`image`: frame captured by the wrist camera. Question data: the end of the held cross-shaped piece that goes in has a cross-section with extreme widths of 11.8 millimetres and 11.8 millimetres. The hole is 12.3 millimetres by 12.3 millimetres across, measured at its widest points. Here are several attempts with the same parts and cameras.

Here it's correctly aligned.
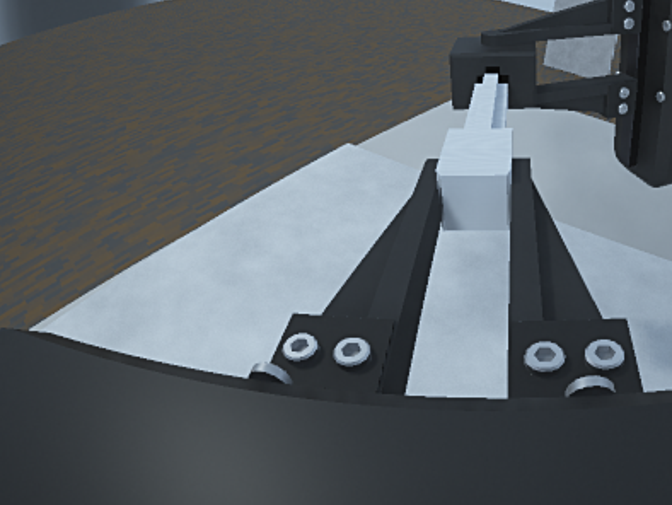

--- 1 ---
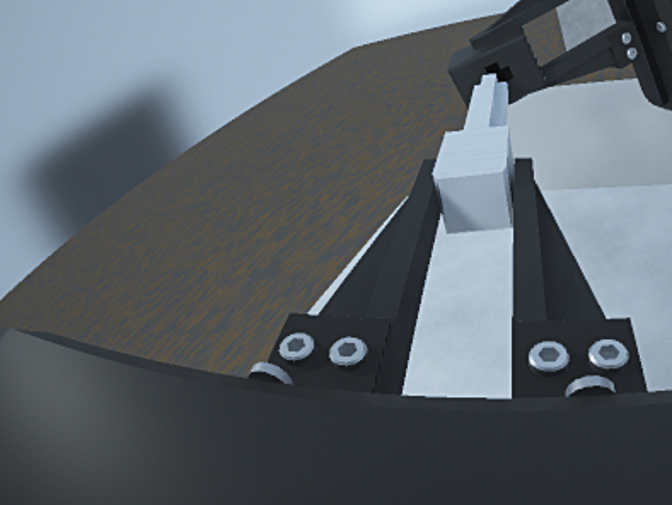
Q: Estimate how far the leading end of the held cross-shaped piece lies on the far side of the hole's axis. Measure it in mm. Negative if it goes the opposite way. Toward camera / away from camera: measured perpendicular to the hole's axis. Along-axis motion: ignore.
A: 0
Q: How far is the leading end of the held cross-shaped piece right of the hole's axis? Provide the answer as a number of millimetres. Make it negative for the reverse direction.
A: -2
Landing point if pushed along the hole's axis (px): (491, 79)

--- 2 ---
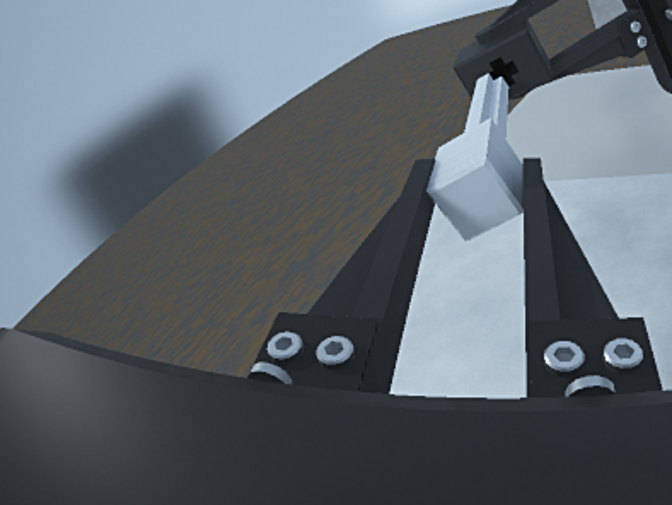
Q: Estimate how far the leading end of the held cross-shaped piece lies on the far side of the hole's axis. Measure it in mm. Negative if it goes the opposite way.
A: 2
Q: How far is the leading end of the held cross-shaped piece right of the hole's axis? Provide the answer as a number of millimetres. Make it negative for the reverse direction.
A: -3
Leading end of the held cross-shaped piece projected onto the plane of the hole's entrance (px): (493, 77)

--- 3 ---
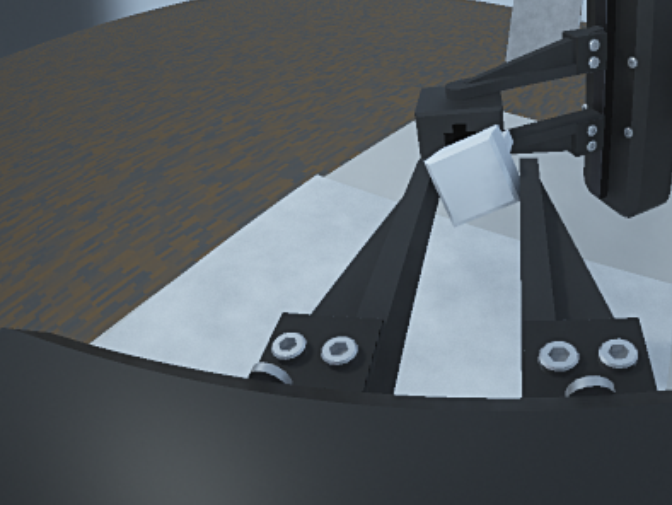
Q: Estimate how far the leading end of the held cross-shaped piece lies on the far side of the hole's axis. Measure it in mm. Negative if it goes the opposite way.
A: 1
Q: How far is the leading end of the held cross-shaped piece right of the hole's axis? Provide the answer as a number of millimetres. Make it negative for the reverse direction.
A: 14
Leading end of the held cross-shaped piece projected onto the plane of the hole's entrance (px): (496, 138)

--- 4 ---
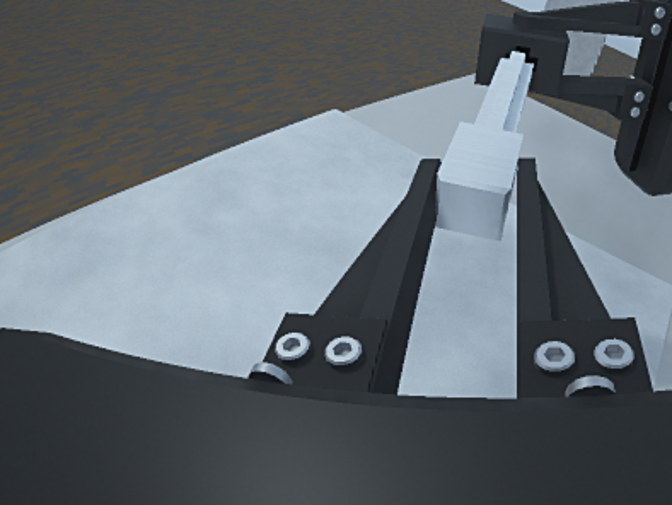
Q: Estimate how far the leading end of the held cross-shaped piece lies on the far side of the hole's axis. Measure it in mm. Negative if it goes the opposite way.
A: -1
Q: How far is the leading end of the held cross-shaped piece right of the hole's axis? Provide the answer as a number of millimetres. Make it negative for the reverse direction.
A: -2
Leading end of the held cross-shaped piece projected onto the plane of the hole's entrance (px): (516, 59)

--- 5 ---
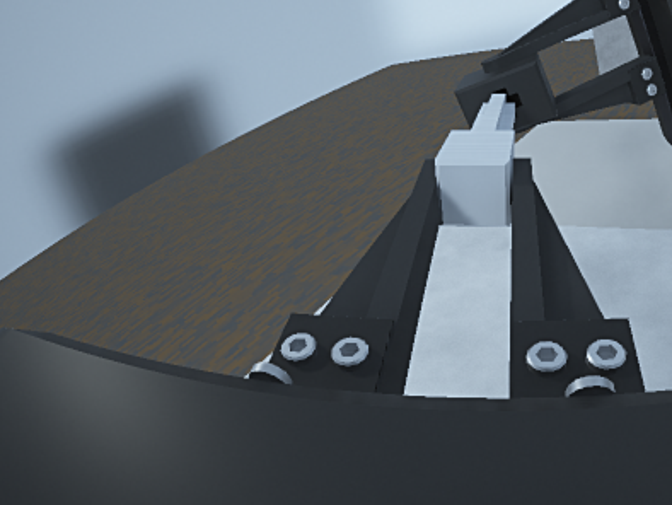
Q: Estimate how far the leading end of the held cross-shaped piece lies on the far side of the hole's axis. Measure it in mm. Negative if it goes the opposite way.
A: 2
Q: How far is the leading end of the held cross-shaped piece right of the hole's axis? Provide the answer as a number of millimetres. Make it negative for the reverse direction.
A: -2
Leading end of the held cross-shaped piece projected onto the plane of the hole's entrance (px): (499, 107)

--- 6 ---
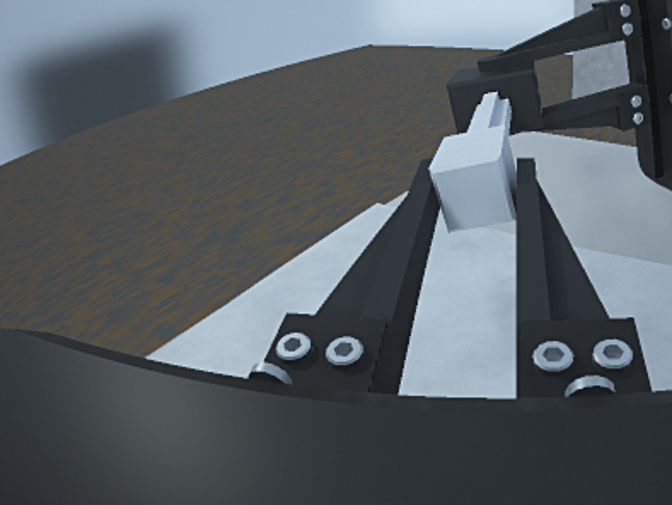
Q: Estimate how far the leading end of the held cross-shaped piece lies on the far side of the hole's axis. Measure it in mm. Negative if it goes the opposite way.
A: 0
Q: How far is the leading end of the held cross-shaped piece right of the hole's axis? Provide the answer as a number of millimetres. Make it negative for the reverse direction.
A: 0
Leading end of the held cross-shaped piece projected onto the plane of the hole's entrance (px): (494, 107)

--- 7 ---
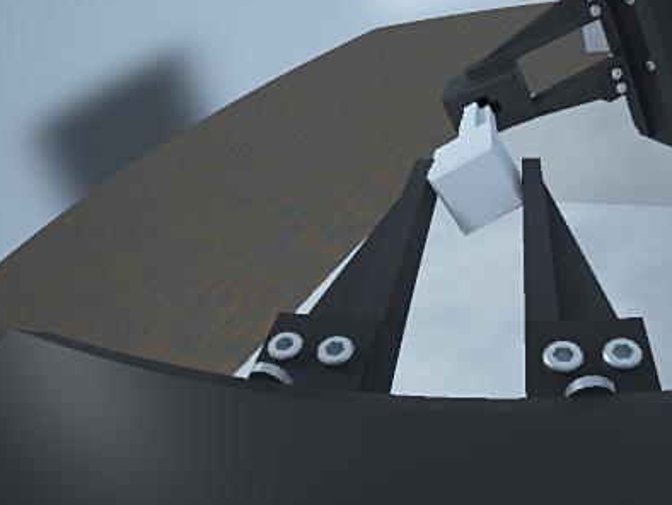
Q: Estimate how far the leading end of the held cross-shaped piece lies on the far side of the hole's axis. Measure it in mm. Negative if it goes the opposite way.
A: -5
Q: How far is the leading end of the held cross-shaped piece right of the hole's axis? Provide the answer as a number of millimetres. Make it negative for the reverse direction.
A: -3
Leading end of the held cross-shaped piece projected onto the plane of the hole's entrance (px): (482, 97)
